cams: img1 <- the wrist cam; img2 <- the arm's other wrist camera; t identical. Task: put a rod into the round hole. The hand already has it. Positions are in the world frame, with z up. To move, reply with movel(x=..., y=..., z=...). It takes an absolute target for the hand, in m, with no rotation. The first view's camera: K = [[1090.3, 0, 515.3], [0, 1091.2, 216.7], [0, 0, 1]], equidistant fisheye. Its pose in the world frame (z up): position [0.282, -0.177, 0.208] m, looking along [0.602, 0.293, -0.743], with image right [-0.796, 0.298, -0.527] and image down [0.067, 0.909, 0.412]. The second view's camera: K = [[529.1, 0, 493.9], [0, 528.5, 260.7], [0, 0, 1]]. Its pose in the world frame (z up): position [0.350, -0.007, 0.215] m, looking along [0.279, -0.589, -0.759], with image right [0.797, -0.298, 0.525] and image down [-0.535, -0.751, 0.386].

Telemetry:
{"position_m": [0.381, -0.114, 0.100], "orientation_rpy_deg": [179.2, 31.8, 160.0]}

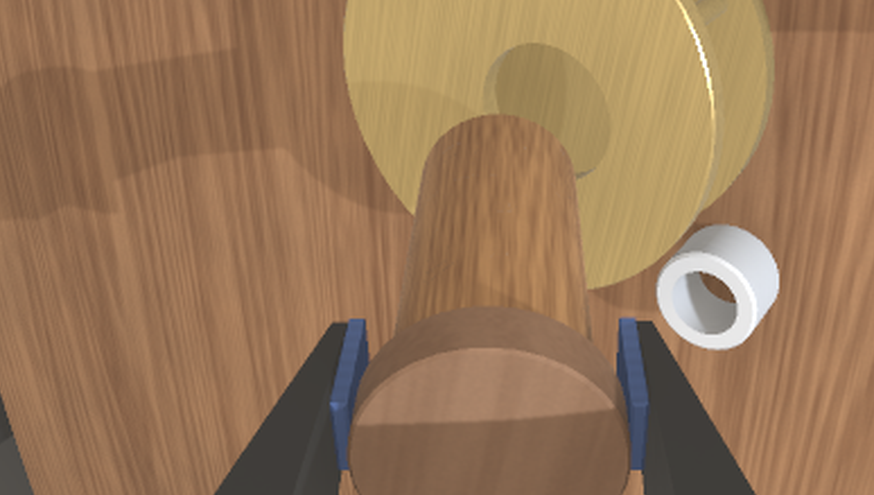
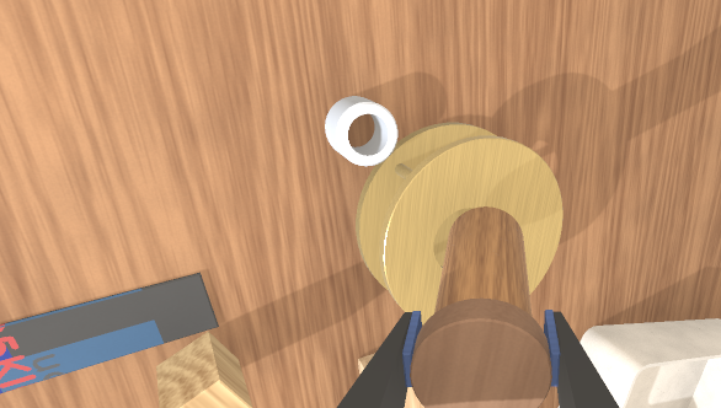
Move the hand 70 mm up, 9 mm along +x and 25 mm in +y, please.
movel(x=0.390, y=-0.089, z=0.170)
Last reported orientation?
[179.2, 31.8, 160.0]
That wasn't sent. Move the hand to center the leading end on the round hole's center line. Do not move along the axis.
movel(x=0.379, y=-0.121, z=0.100)
